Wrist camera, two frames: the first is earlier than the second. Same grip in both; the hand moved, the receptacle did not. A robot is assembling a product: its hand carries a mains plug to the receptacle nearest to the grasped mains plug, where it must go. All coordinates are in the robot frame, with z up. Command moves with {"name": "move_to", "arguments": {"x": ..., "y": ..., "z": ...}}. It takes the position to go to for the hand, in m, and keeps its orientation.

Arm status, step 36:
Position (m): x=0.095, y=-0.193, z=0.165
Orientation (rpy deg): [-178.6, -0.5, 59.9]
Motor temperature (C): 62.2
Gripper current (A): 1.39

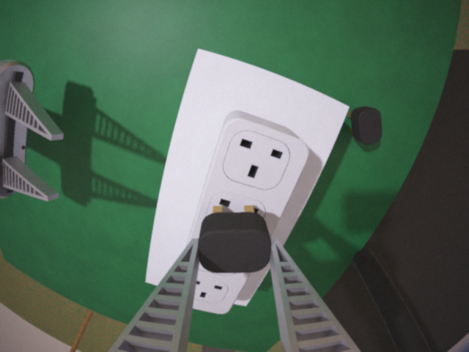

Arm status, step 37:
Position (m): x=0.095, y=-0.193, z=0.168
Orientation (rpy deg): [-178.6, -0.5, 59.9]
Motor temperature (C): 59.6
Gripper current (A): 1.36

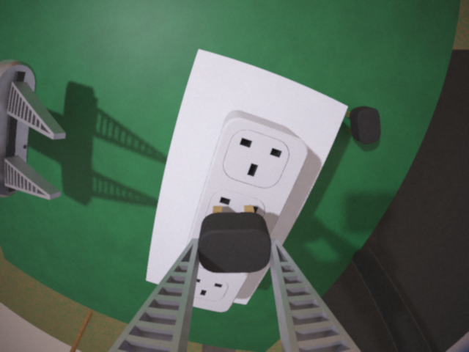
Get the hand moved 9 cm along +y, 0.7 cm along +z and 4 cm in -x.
{"name": "move_to", "arguments": {"x": 0.055, "y": -0.103, "z": 0.175}}

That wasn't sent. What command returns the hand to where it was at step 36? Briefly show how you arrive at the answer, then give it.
Now at x=0.095, y=-0.193, z=0.168
Move by x=0.000, y=0.000, z=-0.003
x: 0.095 + 0.000 = 0.095
y: -0.193 + 0.000 = -0.193
z: 0.168 - 0.003 = 0.165
Answer: {"name": "move_to", "arguments": {"x": 0.095, "y": -0.193, "z": 0.165}}
